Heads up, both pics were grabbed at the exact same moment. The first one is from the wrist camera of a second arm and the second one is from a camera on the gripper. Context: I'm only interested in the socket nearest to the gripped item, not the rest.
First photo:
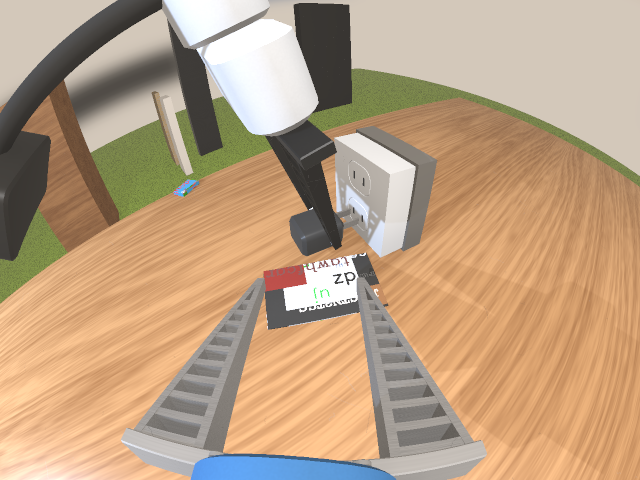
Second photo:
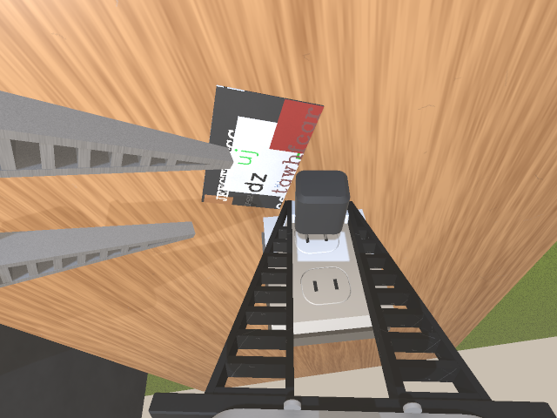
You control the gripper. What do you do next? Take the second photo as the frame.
Roll the gripped item 7 degrees counterclockwise, as seen from its rear end. Shift the gripped item 0.8 mm right and 1.2 mm away from the camera. Then push it straight in.
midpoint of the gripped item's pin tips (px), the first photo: (354, 215)
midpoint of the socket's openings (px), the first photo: (357, 214)
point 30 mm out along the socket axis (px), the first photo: (326, 226)
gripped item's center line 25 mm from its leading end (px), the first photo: (327, 225)
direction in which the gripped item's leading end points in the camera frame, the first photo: [0.89, -0.35, 0.30]
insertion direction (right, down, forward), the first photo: [0.89, -0.36, 0.30]
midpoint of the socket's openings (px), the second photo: (316, 237)
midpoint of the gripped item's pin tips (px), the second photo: (315, 235)
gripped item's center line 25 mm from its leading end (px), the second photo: (318, 213)
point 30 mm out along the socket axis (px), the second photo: (320, 210)
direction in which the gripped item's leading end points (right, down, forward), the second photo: [0.02, 0.60, 0.80]
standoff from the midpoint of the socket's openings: 4.3 mm
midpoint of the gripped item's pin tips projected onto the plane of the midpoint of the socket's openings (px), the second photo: (314, 238)
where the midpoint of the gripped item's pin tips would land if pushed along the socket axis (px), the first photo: (358, 214)
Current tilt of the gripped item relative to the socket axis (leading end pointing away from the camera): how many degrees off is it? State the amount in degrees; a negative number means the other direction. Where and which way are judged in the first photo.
0
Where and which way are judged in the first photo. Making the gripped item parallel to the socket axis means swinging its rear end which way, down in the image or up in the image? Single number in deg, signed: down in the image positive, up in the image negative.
0
